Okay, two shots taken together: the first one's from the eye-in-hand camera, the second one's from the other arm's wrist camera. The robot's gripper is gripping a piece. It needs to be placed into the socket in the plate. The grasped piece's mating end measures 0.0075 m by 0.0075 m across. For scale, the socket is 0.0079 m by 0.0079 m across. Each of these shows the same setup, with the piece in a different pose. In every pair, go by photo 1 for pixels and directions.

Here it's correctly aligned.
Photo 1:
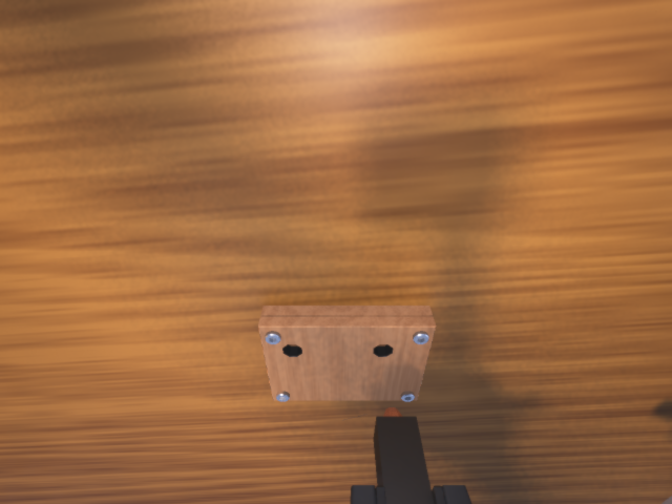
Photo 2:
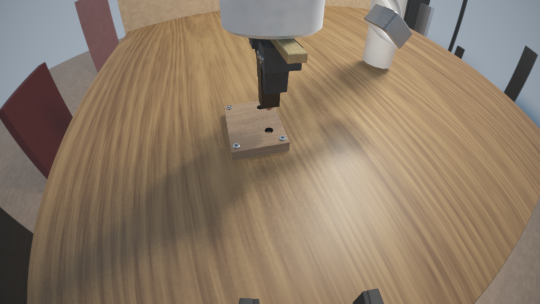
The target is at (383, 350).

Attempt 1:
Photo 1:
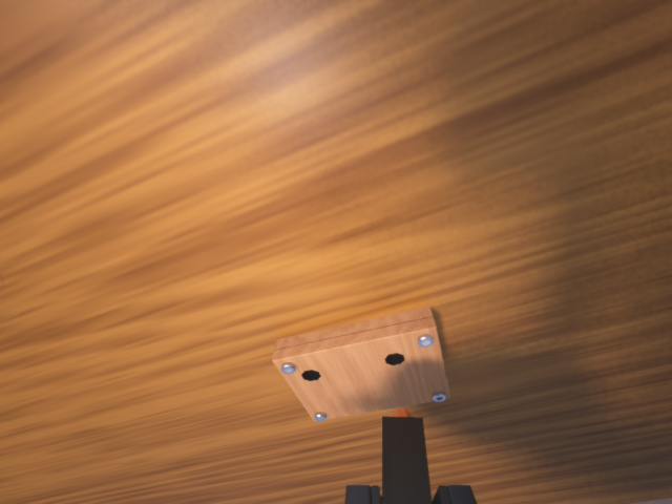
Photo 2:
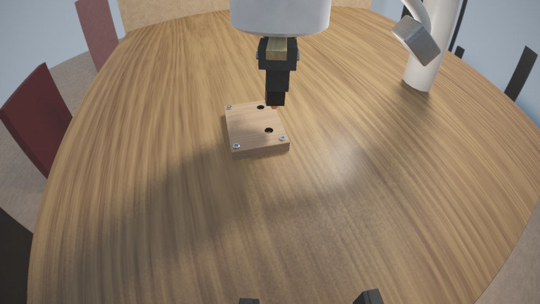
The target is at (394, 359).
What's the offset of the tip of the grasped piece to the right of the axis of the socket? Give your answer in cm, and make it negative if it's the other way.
-0.06

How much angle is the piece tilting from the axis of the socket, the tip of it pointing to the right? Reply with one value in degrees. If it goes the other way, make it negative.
6

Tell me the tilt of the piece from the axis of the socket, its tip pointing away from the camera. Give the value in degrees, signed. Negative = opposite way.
3

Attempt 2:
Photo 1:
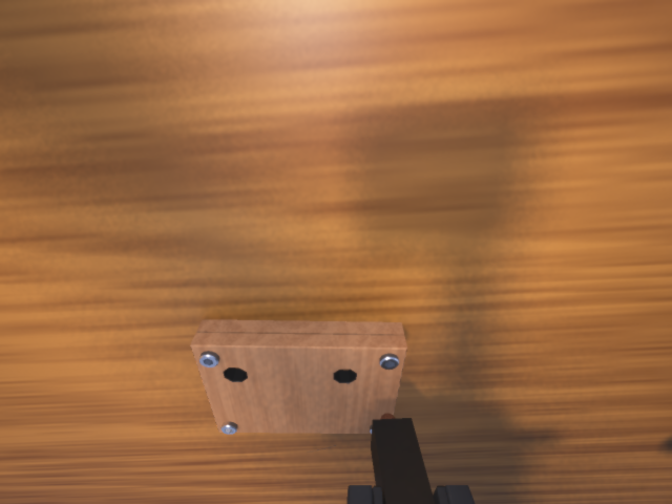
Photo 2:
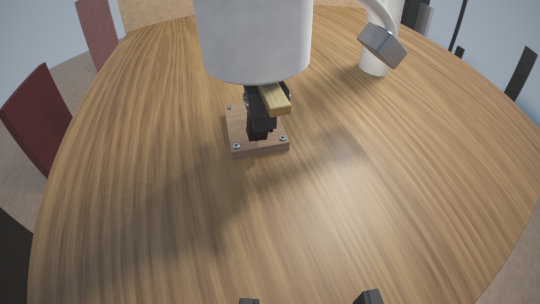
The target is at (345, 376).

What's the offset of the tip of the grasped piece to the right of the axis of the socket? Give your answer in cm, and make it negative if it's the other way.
1.36

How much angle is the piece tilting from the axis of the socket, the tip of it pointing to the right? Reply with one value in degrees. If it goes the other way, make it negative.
-3

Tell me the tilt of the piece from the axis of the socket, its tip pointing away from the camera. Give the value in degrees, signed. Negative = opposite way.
5
